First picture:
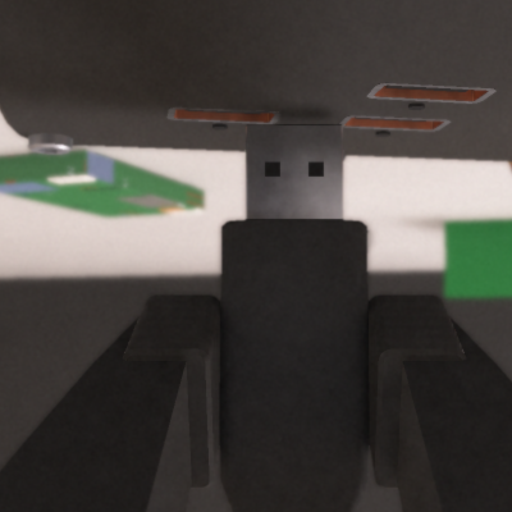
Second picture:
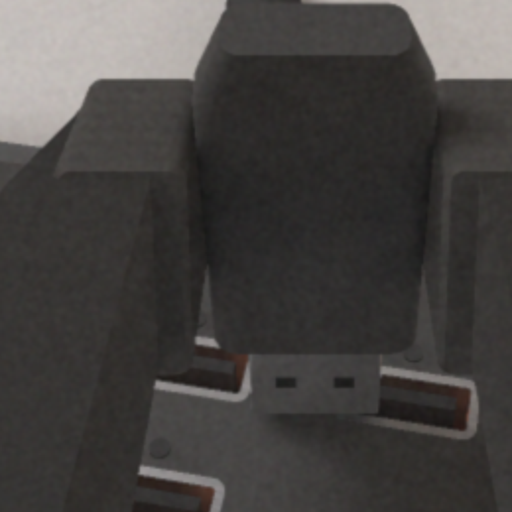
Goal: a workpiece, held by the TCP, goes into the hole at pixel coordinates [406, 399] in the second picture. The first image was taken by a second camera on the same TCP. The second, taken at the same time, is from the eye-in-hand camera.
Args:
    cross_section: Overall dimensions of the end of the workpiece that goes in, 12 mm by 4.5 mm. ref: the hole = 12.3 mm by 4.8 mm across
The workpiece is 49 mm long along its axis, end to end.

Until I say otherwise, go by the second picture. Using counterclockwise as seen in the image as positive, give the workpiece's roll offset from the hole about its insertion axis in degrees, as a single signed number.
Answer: 10

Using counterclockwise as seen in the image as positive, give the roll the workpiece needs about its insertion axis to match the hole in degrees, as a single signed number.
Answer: -10

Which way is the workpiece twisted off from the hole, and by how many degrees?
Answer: Counterclockwise, 10°

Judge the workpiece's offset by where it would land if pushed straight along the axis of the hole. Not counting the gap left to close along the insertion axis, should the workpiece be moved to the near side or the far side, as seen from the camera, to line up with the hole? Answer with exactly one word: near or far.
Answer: far

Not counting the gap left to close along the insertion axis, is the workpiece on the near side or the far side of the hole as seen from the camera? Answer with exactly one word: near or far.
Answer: near

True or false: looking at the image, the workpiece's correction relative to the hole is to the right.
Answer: True

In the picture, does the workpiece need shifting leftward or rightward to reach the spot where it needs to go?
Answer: It needs shifting rightward.
